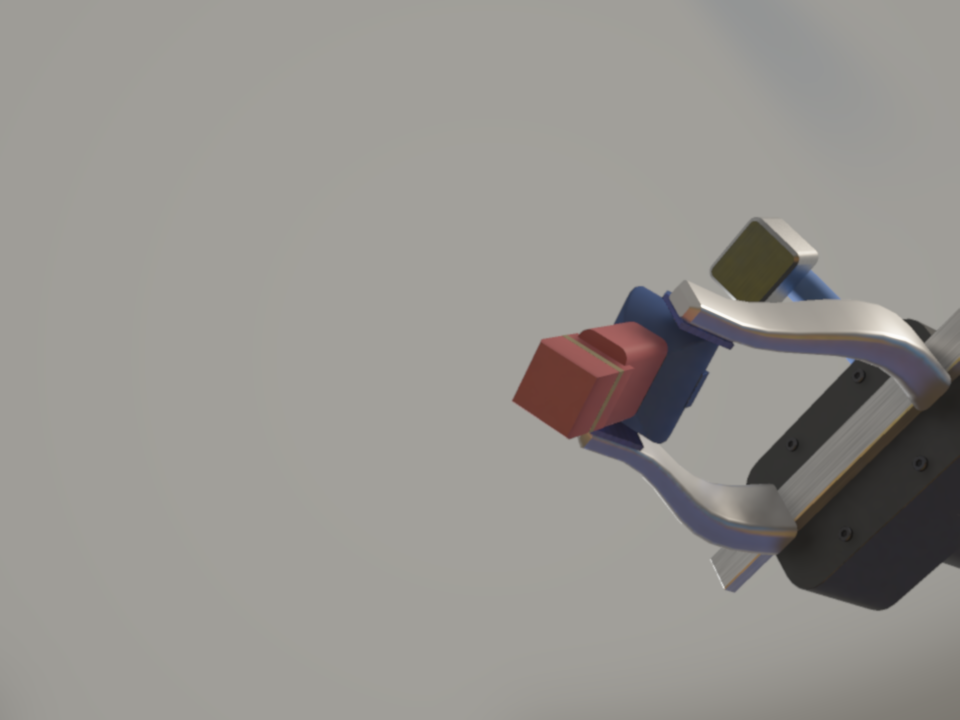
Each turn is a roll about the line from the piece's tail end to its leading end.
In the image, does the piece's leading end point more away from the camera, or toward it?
Toward

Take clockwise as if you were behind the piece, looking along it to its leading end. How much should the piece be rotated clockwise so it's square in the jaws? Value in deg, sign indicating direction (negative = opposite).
-13
